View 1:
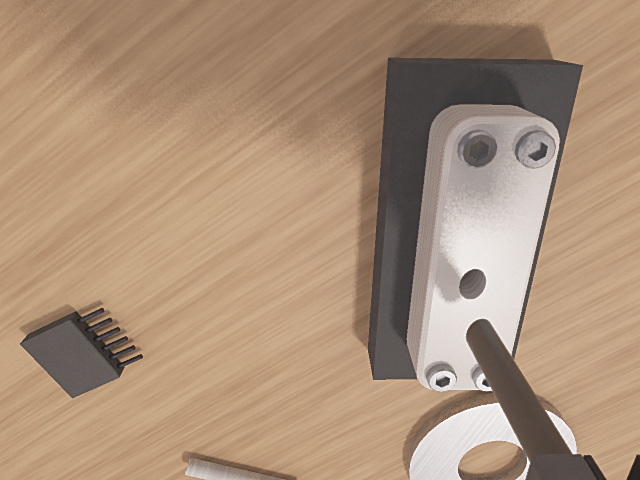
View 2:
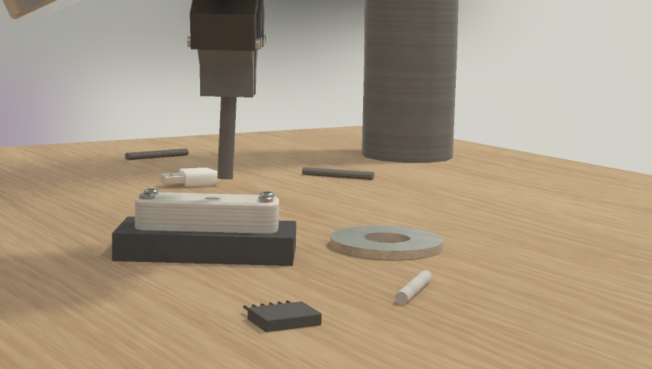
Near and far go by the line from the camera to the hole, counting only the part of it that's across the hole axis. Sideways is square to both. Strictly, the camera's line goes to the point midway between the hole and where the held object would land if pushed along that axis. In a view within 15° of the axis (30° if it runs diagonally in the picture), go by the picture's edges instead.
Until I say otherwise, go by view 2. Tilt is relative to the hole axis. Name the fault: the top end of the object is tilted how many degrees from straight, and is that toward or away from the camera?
2 degrees away from the camera
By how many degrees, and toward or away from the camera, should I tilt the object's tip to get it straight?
2 degrees, away from the camera.
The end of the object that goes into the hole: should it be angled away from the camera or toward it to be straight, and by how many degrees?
Away from the camera, 2°
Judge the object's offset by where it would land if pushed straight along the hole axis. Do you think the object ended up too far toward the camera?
Yes
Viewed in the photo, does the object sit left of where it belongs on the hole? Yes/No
No
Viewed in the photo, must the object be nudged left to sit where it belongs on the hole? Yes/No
Yes
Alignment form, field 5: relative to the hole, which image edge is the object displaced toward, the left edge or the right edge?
Right edge
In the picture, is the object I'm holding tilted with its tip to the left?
Yes
